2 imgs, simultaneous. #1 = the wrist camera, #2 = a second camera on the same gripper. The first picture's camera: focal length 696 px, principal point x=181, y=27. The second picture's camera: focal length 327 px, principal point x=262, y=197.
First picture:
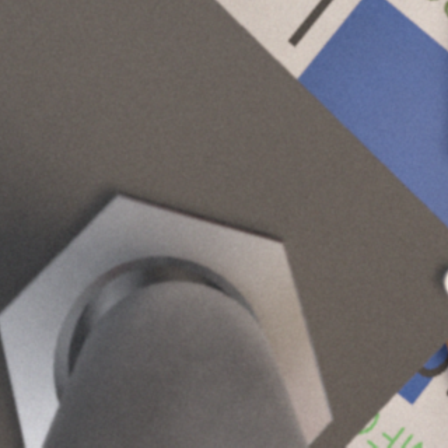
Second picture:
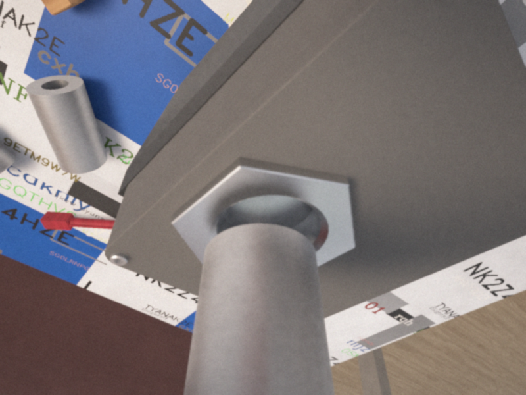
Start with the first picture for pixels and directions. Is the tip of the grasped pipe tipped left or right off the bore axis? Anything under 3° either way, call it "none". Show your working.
Tip at x=176, y=387
10 mm back along its center line: x=176, y=417
If it were straight, that would be at x=173, y=416
The difference has a component of 3.2 px right
At about 7.28 px/mm, that's 3.2 / 7.28 = 0.4 mm
Its rear end leans asin(0.4 / 10) = 2° that way, so its tip points left
=> none
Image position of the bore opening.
x=161, y=368
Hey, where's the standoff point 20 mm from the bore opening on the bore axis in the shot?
x=150, y=423
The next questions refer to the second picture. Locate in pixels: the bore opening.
x=269, y=236
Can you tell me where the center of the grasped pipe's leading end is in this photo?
x=260, y=258
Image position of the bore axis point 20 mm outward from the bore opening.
x=273, y=299
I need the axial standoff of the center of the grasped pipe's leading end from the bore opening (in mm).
7.7
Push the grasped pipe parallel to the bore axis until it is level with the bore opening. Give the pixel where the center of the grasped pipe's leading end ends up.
x=259, y=236
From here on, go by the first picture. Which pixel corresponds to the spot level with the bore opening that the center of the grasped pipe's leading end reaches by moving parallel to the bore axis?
x=179, y=369
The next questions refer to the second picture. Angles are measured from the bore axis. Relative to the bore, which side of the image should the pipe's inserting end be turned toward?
Left
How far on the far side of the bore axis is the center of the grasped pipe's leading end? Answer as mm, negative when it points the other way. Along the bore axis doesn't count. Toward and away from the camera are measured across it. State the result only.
-0.2
